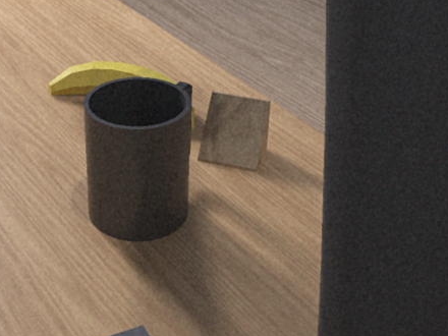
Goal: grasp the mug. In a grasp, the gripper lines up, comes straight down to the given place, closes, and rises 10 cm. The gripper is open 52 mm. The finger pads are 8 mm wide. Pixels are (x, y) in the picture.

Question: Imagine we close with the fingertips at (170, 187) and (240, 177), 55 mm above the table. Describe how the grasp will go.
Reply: The fingers miss it, and close on air.
